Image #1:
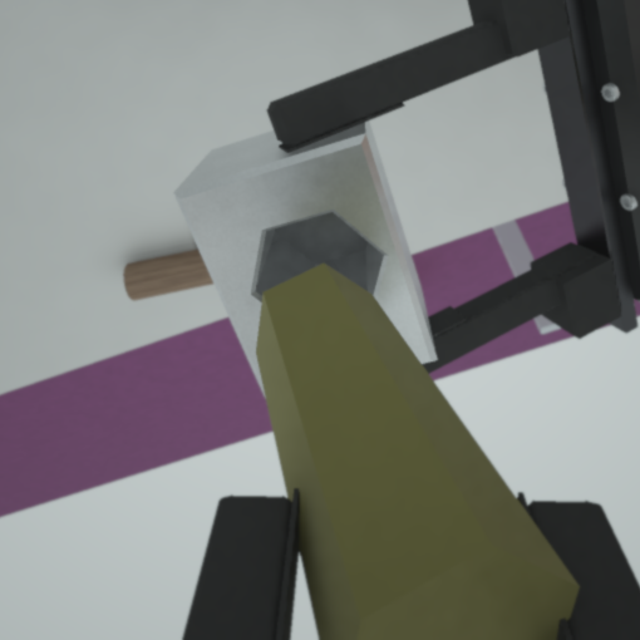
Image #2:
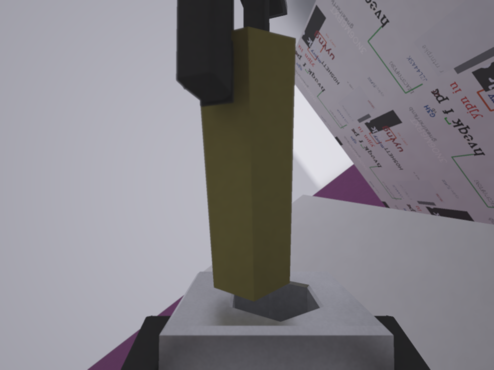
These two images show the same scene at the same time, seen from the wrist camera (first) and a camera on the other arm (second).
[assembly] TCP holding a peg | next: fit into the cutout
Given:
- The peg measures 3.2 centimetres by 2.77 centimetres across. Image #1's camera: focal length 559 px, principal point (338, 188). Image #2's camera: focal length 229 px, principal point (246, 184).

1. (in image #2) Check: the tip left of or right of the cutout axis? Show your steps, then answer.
Tip at (250, 271), cutout at (273, 294)
Gap along the axis ≈ 7.5 mm
Pushed straight in, it lands at (250, 290)
Its miss has a component of 22.8 px left
Scale that way ≈ 2.58 px/mm
Offset = 22.8 / 2.58 = 8.8 mm
Final answer: left
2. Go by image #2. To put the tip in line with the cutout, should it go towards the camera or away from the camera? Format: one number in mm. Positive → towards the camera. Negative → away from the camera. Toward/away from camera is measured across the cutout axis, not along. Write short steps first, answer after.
Image #2: tip at (250, 271), cutout at (273, 294)
Image #1: tip at (314, 322), cutout at (318, 275)
Let g be the gap along the axis, d the offset away from image #2's camera, and s the offset to the right in image #2
s ≈ -8.8 mm
In image #2 it looks 7.8 mm out along the axis: 0.92 g + 0.4 d + 0.02 s = 7.8
In image #1 it looks 0.6 mm across the axis (right is positive): -0.93 d - 0.37 s = 0.6
Solving: g = 7.4 mm, d = 2.9 mm
Final answer: 2.9
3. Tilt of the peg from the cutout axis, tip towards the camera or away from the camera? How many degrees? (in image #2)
away, 17°
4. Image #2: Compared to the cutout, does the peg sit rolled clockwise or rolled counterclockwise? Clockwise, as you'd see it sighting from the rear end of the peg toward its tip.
counterclockwise
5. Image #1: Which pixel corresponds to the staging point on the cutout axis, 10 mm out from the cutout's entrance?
(315, 295)
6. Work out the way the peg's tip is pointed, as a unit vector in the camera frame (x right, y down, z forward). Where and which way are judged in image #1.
[-0.26, -0.26, 0.93]
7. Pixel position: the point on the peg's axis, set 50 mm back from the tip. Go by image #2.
(247, 144)
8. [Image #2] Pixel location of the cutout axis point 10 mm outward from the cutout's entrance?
(273, 267)
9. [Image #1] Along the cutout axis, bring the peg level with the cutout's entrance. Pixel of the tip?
(316, 306)
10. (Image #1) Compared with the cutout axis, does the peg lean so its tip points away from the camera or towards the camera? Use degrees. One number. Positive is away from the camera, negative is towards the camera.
6
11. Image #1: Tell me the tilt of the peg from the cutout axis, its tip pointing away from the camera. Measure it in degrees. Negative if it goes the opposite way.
6
